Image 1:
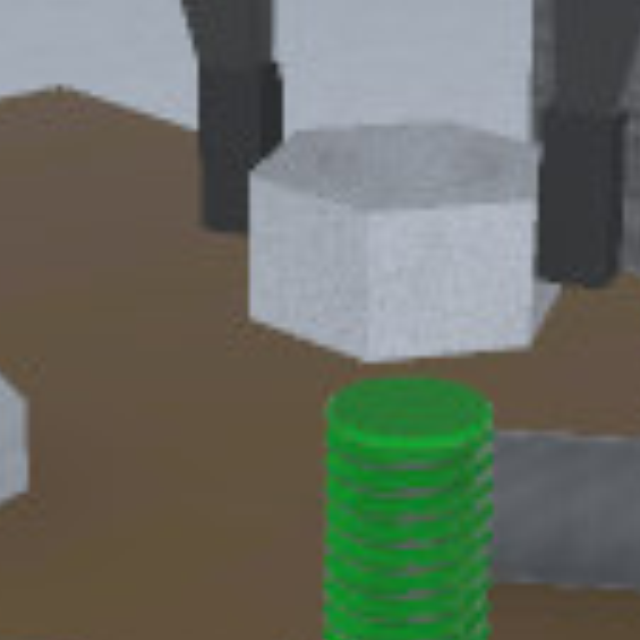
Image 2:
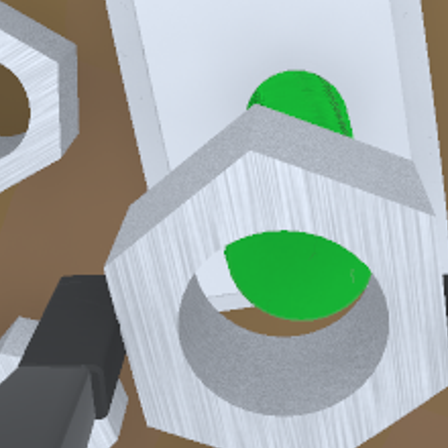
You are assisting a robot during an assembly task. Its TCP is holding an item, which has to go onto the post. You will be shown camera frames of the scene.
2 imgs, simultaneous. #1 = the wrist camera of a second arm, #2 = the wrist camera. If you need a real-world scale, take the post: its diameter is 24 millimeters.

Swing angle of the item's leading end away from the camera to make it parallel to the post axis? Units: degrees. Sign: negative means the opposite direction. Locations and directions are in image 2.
0
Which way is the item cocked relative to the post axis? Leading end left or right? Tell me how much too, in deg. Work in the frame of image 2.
0°
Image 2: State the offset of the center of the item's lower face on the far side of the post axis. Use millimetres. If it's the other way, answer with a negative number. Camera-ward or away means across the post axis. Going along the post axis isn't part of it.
-5
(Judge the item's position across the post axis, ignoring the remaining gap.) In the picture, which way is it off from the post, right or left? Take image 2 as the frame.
left
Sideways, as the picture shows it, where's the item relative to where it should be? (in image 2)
Too far left
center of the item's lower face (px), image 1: (407, 305)
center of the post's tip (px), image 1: (409, 406)
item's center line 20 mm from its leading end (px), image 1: (409, 166)
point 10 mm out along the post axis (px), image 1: (410, 338)
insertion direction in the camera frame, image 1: [-0.01, 0.94, 0.34]
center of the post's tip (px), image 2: (302, 256)
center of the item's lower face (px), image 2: (283, 257)
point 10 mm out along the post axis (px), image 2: (303, 284)
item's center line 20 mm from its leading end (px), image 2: (283, 326)
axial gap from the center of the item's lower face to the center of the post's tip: 12 mm
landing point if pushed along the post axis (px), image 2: (283, 223)
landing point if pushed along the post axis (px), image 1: (406, 389)
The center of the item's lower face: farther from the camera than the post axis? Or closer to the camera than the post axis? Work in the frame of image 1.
farther
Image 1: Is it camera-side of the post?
No.
